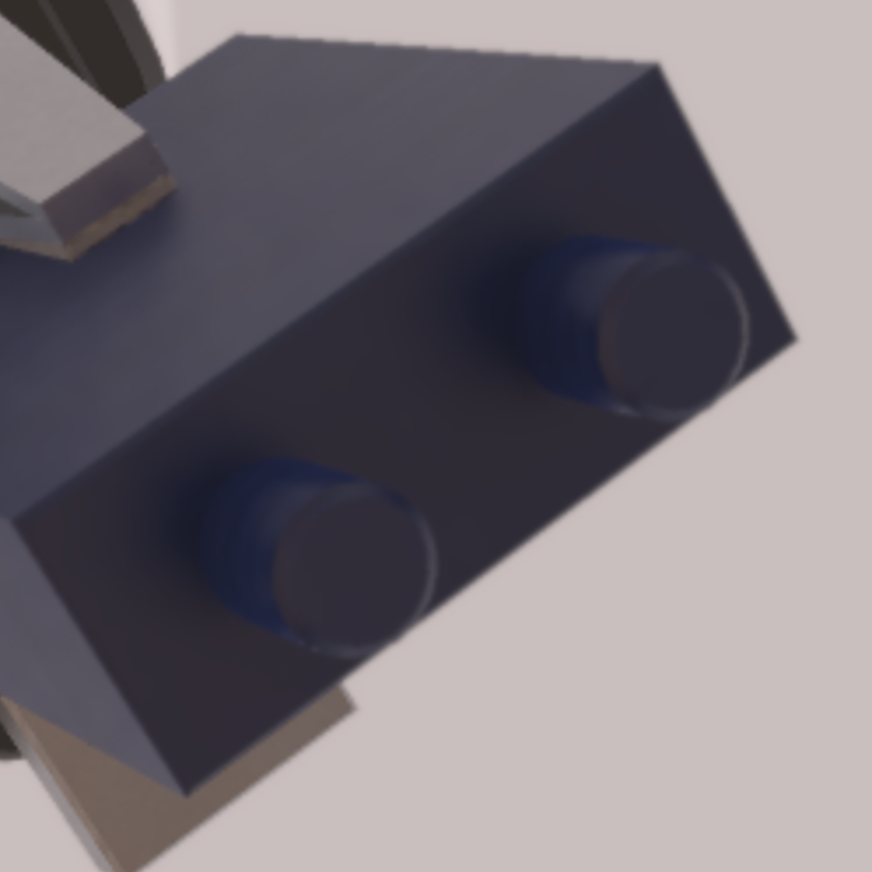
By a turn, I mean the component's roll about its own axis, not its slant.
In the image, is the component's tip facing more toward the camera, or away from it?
toward
